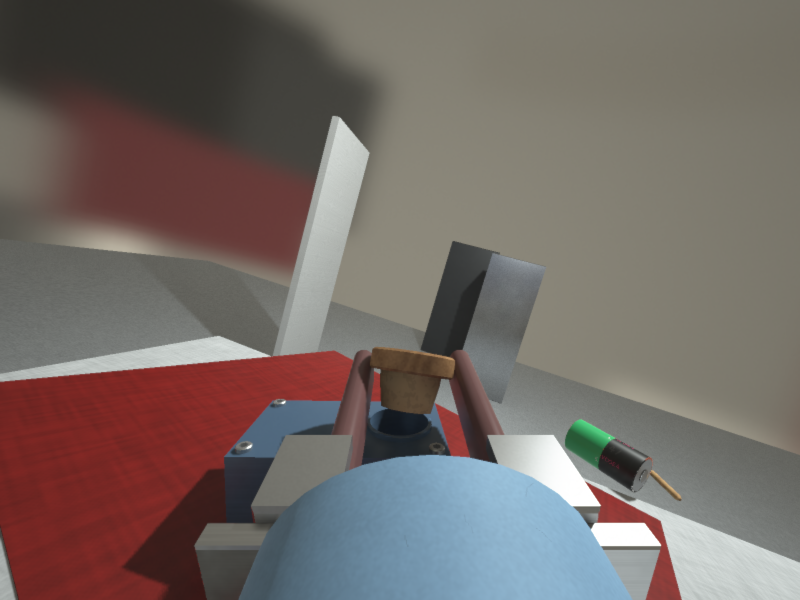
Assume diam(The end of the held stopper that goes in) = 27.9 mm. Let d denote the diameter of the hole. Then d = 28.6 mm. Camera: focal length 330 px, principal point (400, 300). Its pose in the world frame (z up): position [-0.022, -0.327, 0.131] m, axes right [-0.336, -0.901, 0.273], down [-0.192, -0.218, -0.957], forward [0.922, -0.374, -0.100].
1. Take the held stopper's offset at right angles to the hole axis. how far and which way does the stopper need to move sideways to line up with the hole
3 mm left

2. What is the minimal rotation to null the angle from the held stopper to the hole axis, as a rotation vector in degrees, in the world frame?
[-13, -14, 4]

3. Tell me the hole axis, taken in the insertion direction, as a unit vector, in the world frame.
[-0.08, -0.24, -0.97]

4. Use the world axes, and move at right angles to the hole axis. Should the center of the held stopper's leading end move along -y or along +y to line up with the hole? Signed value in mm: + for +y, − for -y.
-1

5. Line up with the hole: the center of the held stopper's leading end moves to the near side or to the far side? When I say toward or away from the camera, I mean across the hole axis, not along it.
Far side

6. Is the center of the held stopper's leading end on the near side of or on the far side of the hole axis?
Near side

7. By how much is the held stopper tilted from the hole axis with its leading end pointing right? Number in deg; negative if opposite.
-7.0

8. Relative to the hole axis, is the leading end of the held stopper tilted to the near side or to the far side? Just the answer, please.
Near side

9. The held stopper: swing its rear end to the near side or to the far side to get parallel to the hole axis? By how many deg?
Near side, 18.2°

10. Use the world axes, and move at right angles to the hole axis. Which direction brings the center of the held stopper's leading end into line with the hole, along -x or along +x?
+x
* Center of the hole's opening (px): (399, 420)
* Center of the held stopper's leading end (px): (405, 409)
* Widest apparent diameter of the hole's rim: 58 px
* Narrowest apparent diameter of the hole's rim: 28 px
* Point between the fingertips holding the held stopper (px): (411, 368)
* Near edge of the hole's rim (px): (398, 435)
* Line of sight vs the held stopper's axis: 83.7°
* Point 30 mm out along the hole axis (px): (400, 360)
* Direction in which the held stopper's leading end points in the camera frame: [-0.15, 0.97, -0.20]
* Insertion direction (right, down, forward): [-0.02, 0.99, 0.11]
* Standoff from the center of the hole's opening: 11 mm
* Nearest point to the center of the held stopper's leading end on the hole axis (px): (399, 399)
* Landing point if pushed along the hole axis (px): (405, 431)
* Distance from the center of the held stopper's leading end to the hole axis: 11 mm
